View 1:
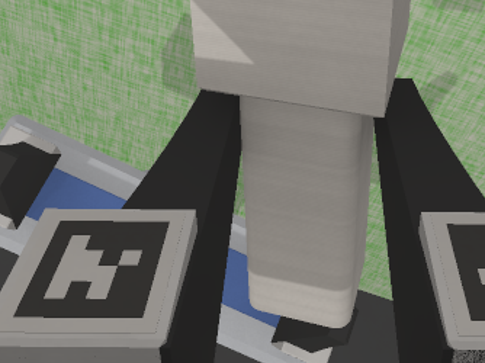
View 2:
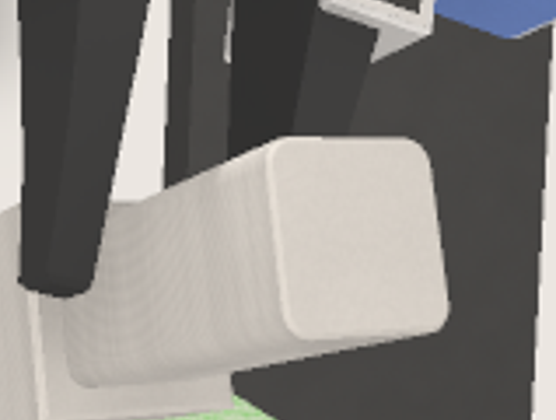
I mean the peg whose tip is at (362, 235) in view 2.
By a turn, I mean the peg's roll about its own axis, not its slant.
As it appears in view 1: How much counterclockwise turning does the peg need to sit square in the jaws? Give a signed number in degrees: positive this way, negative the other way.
15
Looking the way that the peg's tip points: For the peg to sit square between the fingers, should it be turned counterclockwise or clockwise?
counterclockwise
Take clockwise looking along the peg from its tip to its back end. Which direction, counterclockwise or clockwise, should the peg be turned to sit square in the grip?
clockwise
